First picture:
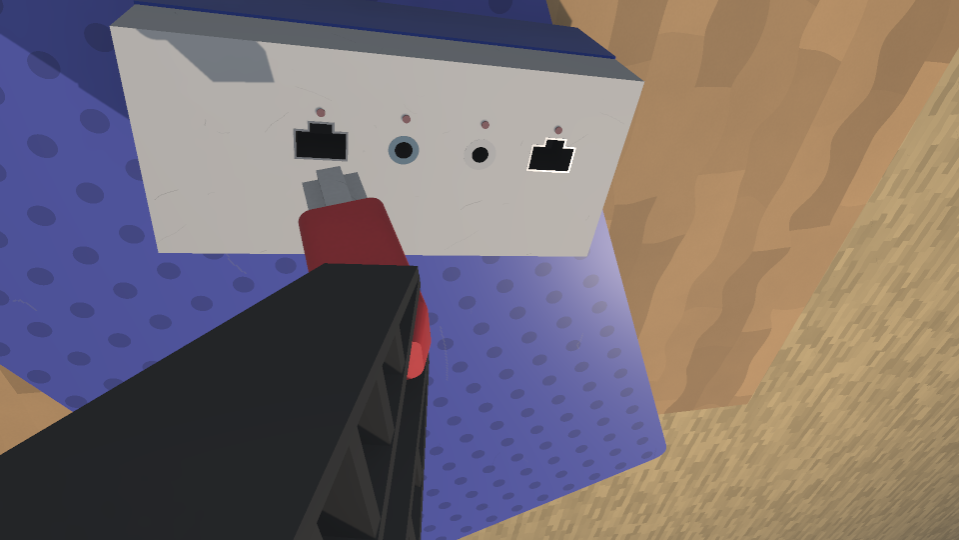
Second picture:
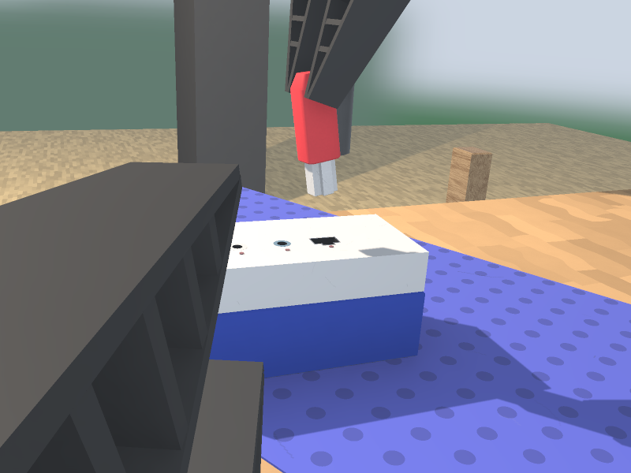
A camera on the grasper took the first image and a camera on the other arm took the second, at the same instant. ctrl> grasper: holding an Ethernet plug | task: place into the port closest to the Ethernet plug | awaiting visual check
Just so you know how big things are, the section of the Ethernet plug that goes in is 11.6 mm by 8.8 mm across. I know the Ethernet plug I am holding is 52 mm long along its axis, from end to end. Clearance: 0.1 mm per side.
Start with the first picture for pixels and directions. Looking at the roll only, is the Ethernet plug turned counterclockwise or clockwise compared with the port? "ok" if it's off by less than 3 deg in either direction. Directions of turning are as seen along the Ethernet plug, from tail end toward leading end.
counterclockwise
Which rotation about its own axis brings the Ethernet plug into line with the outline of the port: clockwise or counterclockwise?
clockwise
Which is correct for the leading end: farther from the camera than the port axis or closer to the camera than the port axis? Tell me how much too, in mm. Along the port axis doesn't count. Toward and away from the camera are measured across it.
0 mm
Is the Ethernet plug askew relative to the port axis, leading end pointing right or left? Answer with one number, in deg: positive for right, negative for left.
-8.6
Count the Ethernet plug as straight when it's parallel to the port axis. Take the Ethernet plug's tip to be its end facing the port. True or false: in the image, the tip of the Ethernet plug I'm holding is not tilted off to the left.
False
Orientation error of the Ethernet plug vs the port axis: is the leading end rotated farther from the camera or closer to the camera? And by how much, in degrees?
closer, 1.4 deg
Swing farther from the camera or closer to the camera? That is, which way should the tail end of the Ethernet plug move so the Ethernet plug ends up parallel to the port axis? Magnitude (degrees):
closer, 1.4 deg
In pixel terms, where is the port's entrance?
x=321, y=145
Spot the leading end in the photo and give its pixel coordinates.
x=332, y=190
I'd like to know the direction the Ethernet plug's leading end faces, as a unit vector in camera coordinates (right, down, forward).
[-0.35, -0.61, 0.71]
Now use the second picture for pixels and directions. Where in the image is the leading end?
x=322, y=192
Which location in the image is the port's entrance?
x=324, y=240
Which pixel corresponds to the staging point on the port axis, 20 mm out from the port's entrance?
x=327, y=198
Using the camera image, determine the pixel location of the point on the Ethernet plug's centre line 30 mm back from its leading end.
x=315, y=124
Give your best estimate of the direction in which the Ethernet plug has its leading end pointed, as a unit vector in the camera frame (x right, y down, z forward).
[0.10, 0.93, 0.36]
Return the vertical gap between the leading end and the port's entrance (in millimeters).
23 mm
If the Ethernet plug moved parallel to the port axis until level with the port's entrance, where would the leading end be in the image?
x=319, y=241
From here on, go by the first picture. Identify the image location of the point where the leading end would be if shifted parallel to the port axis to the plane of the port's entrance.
x=332, y=144
